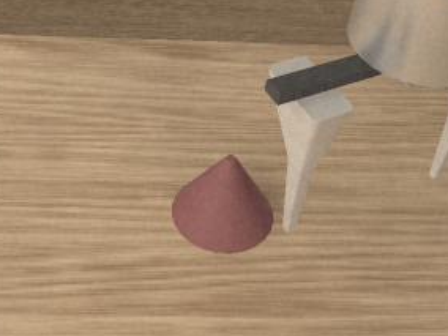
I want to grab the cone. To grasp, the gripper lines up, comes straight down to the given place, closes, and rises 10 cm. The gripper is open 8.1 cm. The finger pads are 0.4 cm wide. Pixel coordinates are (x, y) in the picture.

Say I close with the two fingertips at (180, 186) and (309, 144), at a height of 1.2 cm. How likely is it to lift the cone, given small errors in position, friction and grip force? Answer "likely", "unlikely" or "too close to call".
unlikely
